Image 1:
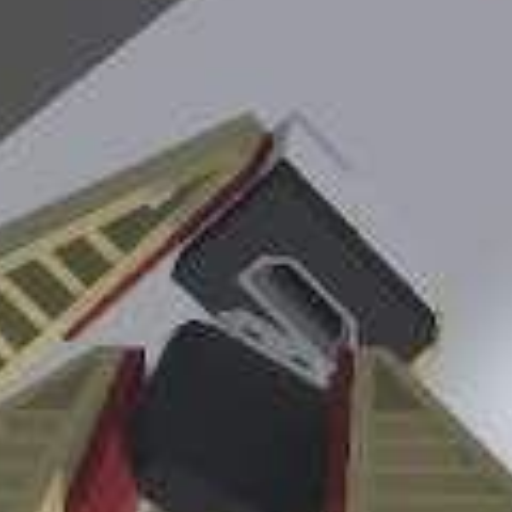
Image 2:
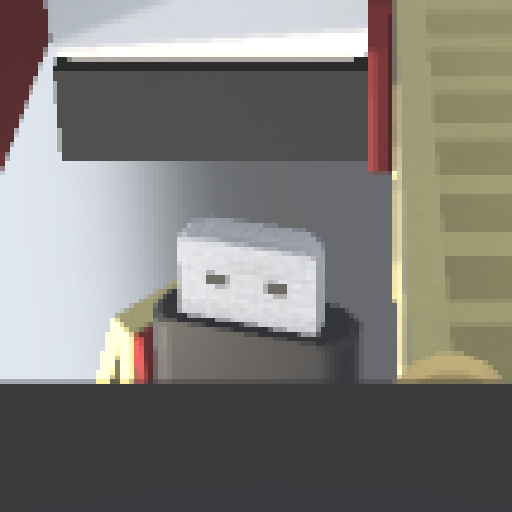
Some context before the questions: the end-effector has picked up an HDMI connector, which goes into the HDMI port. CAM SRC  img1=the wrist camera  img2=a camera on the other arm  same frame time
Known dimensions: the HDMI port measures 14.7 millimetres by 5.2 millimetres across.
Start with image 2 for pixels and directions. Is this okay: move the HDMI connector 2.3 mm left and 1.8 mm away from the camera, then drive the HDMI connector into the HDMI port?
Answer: Not yet. Tilt the HDMI connector's tail end 8.2° away from the camera, pivoting on its leading end. Twist it 16.2° clockwise, as seen from its tail end. Then make that move, and push it straight in.
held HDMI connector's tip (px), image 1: (272, 346)
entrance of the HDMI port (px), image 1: (304, 308)
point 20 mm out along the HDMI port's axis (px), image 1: (296, 370)
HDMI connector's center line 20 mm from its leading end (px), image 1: (238, 434)
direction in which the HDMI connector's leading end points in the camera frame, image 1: [0.10, -0.44, 0.89]
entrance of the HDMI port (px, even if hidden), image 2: (223, 102)
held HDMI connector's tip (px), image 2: (253, 234)
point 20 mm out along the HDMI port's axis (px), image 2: (230, 266)
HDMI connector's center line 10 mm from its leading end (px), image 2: (255, 321)
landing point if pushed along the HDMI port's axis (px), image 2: (248, 112)
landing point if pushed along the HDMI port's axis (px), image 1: (280, 302)
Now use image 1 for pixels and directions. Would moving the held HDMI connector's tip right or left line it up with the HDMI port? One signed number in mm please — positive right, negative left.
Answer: 3.0
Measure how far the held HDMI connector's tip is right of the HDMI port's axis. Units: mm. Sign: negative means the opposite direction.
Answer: -3.0
